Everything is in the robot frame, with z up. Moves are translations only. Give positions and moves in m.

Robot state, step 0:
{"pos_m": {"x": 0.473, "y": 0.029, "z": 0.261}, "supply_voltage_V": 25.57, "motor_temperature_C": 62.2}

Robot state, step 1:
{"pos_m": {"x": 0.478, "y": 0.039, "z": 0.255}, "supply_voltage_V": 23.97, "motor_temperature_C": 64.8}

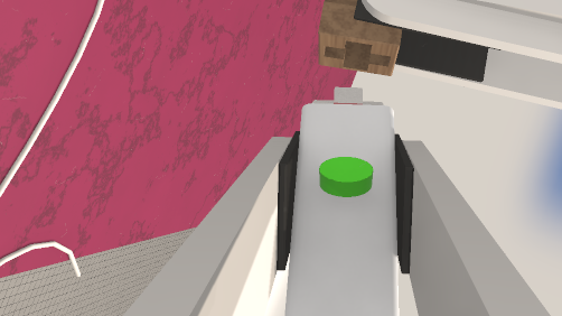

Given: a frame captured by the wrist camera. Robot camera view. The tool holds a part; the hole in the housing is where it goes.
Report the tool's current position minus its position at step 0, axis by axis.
{"x": 0.005, "y": 0.010, "z": -0.006}
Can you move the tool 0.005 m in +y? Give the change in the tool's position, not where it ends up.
{"x": 0.000, "y": 0.005, "z": 0.000}
